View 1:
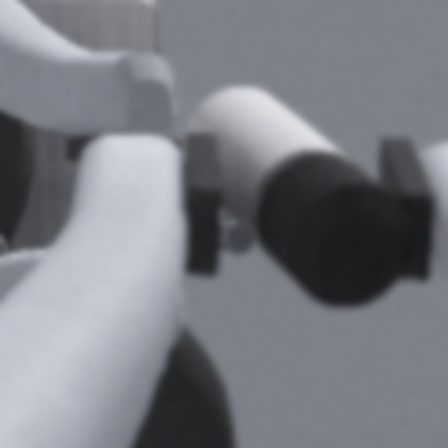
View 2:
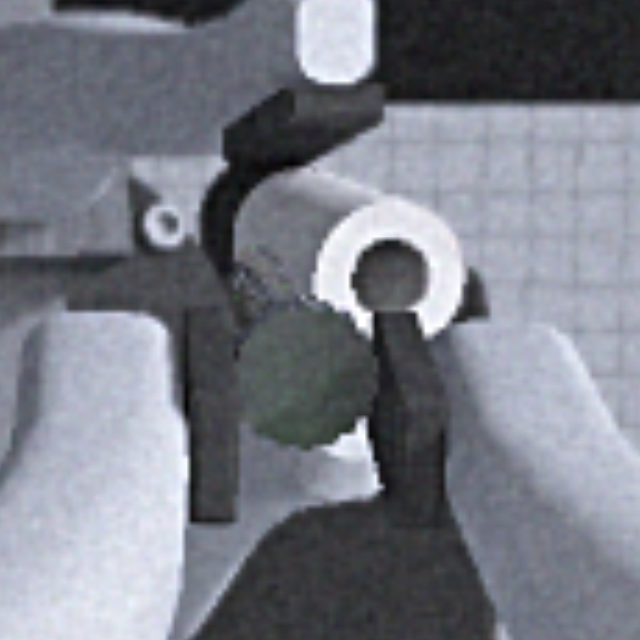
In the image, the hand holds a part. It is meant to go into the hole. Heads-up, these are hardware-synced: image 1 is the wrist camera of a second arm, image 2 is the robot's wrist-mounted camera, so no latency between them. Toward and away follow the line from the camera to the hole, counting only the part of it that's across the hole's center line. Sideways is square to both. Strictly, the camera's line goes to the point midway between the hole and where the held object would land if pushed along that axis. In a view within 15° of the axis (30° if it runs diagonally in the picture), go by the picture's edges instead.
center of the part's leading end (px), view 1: [240, 237]
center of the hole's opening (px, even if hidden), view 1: [236, 142]
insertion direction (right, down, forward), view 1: [0.25, 0.30, -0.92]
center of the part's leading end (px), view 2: [255, 269]
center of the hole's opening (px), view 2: [390, 279]
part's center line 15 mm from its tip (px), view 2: [282, 327]
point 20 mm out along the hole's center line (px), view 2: [512, 334]
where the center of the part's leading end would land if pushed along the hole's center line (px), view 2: [253, 268]
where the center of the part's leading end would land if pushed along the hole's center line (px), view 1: [242, 238]

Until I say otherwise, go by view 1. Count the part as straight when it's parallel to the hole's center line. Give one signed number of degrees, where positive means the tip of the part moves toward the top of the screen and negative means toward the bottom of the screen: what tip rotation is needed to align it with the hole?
-10

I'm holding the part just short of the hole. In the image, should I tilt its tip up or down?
Down

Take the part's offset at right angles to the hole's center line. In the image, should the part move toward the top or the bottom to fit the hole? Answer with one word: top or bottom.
top

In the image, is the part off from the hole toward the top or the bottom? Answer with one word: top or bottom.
bottom

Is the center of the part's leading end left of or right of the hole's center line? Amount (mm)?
0.6 mm right

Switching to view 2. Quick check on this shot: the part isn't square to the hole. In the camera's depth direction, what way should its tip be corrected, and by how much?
Toward the camera, 8°

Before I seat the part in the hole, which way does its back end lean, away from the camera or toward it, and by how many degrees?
Toward the camera, by 8 degrees.
